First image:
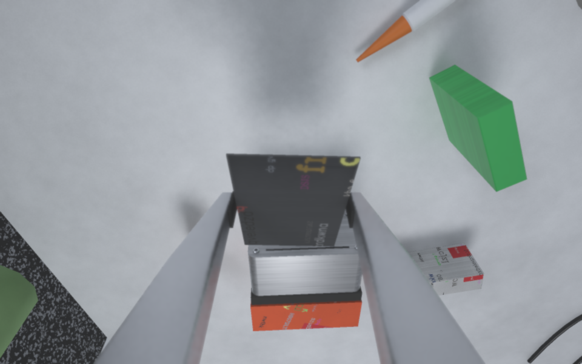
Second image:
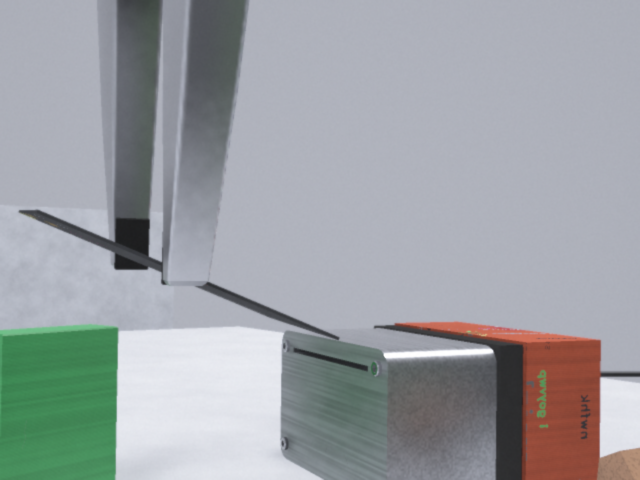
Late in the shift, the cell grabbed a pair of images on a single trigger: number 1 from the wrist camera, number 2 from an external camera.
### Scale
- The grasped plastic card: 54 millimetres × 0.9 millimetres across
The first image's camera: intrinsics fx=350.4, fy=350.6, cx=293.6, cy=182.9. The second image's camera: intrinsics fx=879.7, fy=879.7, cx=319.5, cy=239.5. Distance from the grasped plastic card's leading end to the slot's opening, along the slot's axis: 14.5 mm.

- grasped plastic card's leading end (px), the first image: [289, 245]
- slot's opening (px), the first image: [307, 248]
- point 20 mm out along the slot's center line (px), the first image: [308, 225]
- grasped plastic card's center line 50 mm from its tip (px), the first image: [291, 202]
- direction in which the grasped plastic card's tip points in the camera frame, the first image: [-0.03, 0.56, 0.83]
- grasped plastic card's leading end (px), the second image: [302, 326]
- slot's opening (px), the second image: [327, 358]
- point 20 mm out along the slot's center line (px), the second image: [269, 360]
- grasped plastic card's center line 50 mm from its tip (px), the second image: [150, 263]
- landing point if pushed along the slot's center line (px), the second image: [345, 326]
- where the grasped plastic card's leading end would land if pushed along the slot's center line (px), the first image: [289, 262]

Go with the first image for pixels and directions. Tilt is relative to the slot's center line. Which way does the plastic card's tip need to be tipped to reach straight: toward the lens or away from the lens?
Toward the lens, by 22°.

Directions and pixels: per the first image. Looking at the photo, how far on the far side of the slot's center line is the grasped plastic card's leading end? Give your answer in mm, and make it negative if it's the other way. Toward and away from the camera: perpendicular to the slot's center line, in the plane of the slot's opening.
-12.2

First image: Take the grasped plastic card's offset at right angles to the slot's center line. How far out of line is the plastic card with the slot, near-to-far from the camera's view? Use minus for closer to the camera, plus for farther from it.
-12.2 mm

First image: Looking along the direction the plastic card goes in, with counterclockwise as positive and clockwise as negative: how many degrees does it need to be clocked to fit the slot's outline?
3°

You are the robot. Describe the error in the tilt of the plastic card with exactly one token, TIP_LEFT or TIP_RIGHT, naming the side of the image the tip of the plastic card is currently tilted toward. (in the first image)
TIP_LEFT

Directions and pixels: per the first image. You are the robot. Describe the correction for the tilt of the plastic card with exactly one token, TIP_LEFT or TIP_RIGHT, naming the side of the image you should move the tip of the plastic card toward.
TIP_RIGHT
